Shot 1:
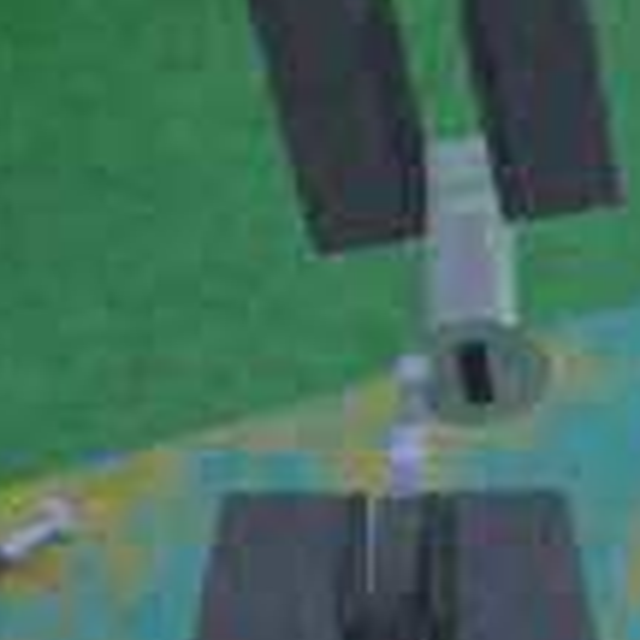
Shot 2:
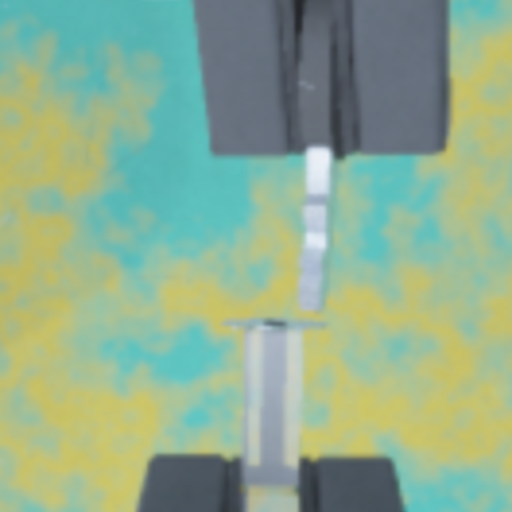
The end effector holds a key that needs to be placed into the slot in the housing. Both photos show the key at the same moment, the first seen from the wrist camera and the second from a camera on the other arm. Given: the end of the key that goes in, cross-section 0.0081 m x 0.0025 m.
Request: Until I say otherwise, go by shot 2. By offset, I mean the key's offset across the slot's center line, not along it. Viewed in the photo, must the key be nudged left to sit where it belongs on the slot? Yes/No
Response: Yes
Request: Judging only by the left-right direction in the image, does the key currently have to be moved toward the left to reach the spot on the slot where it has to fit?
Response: Yes
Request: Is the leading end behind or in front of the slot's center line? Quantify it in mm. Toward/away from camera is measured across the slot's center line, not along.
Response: in front, 5.6 mm
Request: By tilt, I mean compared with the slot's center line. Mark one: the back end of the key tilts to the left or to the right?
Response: right
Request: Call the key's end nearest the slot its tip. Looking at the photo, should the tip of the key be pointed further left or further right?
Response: It should be pointed further right.
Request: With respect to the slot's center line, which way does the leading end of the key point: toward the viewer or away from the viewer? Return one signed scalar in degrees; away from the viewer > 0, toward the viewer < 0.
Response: -6
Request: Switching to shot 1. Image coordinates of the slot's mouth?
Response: (475, 373)
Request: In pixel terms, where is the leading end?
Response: (415, 353)
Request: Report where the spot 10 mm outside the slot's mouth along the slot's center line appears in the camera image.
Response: (477, 451)
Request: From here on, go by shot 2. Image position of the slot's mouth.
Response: (274, 323)
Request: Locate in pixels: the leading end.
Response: (311, 310)
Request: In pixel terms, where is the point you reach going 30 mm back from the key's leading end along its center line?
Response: (332, 69)
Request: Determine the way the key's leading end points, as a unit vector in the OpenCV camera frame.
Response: [-0.09, 1.00, -0.02]
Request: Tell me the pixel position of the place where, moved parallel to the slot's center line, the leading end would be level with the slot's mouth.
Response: (311, 328)
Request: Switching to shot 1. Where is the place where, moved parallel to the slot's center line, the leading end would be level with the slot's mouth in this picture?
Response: (415, 337)
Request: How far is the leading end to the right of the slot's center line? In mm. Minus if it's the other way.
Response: -5.5
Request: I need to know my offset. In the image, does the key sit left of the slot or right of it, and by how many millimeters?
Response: Left of it, 5.5 mm
